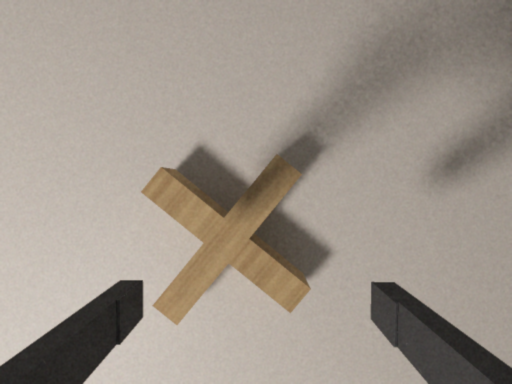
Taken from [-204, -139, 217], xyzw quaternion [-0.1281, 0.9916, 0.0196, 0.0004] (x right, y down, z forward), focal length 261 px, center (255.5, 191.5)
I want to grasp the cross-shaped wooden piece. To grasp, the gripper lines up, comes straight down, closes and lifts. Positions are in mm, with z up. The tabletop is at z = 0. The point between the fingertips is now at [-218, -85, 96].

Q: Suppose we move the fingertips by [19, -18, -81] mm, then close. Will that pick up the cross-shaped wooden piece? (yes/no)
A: yes

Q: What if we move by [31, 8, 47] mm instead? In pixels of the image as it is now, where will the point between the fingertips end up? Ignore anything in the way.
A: [146, 371]

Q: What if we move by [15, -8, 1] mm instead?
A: [229, 277]

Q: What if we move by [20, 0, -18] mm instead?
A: [222, 274]

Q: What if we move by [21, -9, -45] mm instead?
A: [228, 246]
